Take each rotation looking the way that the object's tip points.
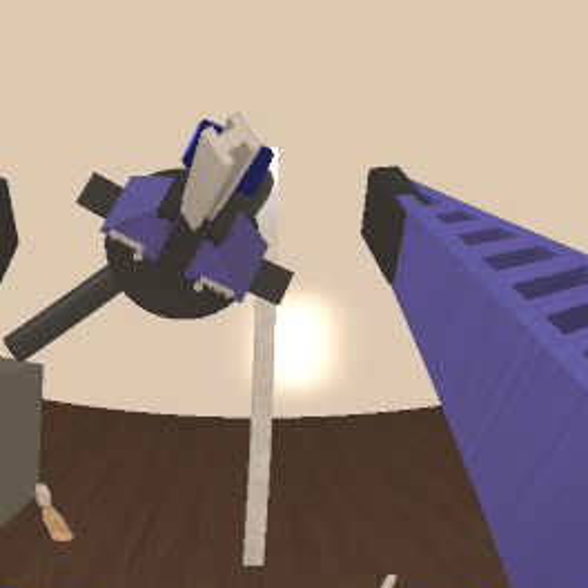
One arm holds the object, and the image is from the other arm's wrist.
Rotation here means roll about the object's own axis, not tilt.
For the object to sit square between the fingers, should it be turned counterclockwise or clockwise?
clockwise
